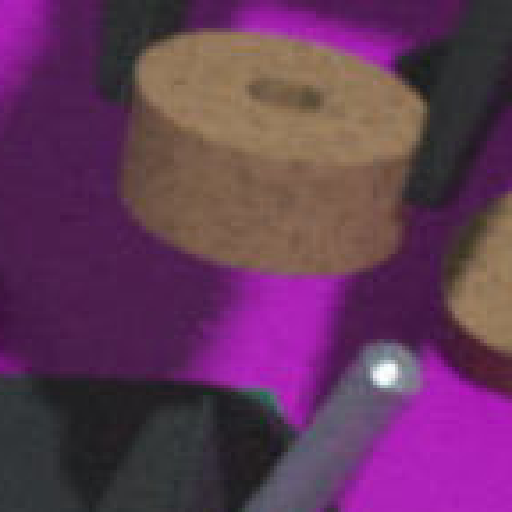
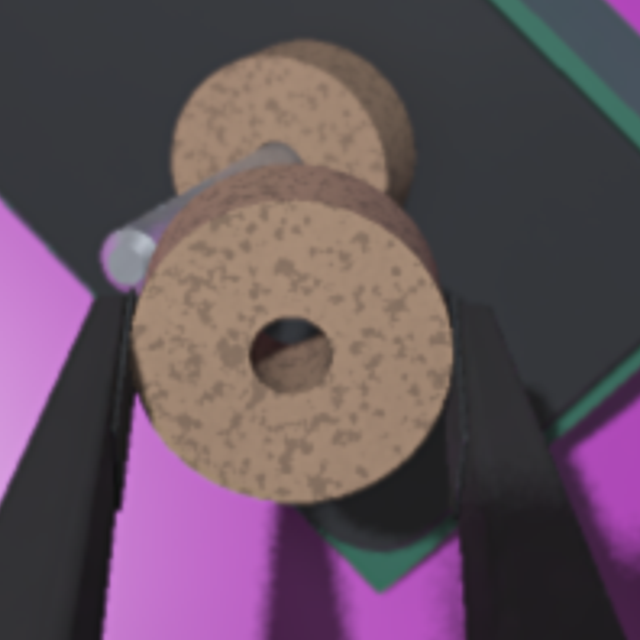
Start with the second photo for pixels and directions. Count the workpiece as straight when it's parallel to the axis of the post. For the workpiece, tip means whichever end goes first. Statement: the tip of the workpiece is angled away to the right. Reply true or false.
false

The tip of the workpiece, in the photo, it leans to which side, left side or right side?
left

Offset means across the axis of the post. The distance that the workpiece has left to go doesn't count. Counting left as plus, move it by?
20.6 mm

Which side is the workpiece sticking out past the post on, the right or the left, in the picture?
right
